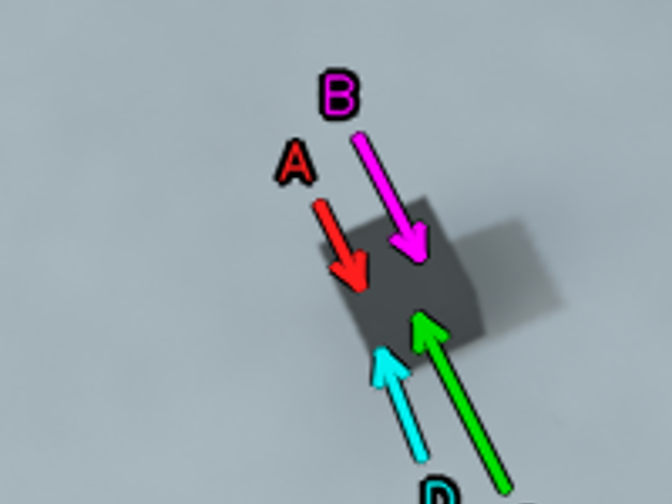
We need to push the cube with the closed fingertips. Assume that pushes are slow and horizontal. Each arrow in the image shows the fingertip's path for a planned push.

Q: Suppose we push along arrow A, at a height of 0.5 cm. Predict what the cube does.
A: It slides, and turns counterclockwise by about 45° (seen from above).
